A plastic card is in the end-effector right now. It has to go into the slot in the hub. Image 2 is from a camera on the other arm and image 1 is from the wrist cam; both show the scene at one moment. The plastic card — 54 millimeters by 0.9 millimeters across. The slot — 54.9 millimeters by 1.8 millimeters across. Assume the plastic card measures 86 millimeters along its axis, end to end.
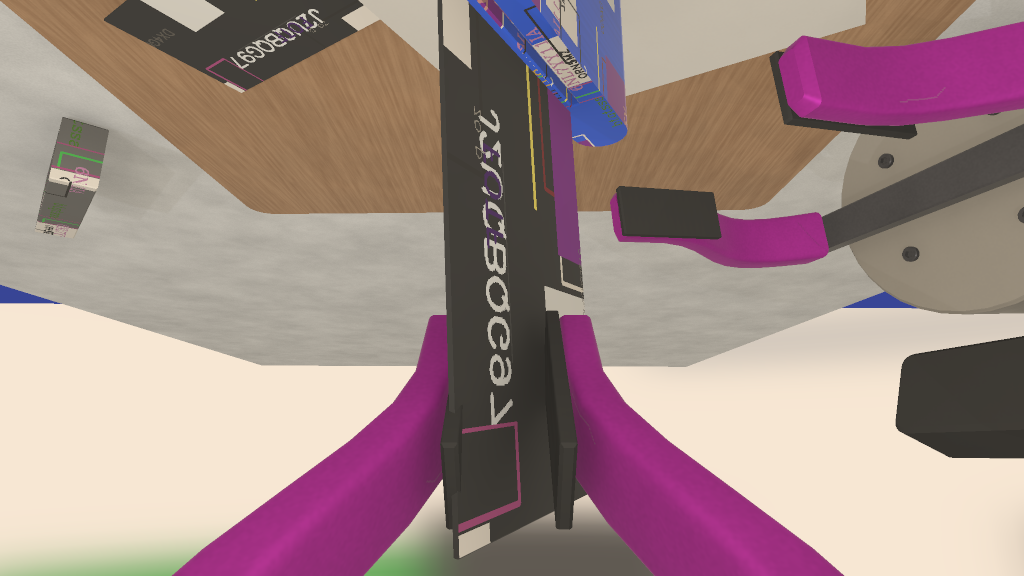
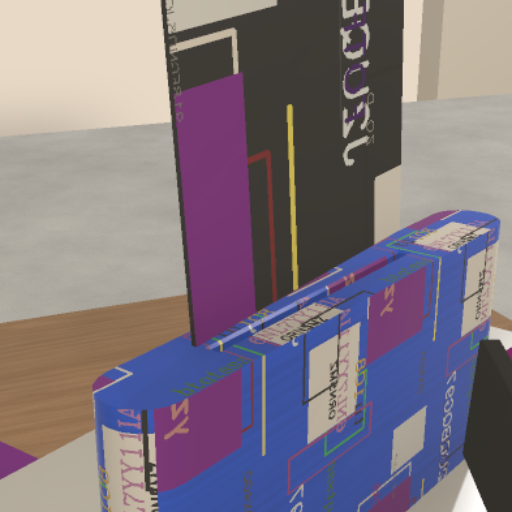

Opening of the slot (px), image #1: (517, 37)
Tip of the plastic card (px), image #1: (517, 56)
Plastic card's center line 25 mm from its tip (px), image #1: (523, 176)
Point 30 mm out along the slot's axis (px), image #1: (517, 179)
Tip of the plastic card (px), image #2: (306, 282)
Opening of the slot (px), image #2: (320, 294)
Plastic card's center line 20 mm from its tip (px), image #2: (303, 166)
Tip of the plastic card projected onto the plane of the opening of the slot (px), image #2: (306, 296)
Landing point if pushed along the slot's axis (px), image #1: (517, 45)
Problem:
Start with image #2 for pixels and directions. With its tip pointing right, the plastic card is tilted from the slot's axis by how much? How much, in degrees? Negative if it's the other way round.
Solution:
+3
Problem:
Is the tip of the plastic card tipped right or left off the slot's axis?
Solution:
Right
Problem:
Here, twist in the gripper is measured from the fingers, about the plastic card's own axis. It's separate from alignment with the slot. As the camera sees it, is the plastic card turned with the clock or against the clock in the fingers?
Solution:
against
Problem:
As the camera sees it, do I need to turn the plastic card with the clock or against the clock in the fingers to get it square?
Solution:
with
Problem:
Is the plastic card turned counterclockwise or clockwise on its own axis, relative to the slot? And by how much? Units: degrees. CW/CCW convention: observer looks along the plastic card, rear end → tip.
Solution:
3° clockwise
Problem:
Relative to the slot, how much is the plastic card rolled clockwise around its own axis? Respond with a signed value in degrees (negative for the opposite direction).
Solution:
+3
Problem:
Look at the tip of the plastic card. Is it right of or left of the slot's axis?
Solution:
Left
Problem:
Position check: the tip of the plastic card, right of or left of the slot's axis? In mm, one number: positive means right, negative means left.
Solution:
-2.2
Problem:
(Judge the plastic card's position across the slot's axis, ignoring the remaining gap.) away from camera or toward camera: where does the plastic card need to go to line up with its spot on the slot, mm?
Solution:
away from camera, 1.1 mm
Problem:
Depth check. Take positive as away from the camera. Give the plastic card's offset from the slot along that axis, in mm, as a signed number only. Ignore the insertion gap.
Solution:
-1.1
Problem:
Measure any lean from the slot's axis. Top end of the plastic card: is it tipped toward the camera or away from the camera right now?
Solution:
toward
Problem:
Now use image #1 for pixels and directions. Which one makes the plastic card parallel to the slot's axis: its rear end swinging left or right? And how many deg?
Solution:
3° left
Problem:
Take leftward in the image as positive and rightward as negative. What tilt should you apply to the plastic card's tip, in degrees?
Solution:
-3°
